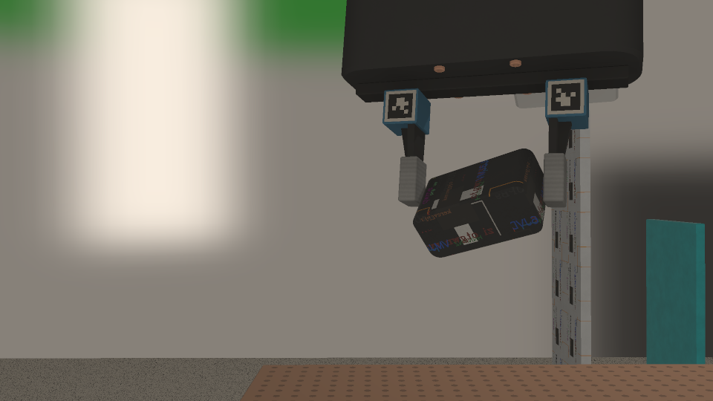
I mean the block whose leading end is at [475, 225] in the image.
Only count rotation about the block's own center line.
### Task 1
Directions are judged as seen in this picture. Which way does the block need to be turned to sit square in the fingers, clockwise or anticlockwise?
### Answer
clockwise
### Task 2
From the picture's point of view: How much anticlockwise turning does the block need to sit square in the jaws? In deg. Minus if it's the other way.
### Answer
-19
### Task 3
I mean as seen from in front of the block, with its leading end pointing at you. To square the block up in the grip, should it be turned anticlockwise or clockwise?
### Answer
clockwise
